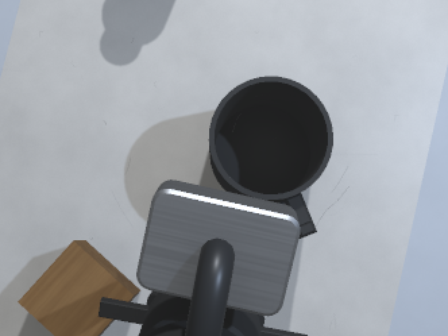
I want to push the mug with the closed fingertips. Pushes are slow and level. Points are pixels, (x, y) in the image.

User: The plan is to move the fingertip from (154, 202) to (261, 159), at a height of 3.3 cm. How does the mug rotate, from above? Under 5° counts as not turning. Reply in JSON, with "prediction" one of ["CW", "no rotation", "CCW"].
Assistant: {"prediction": "no rotation"}
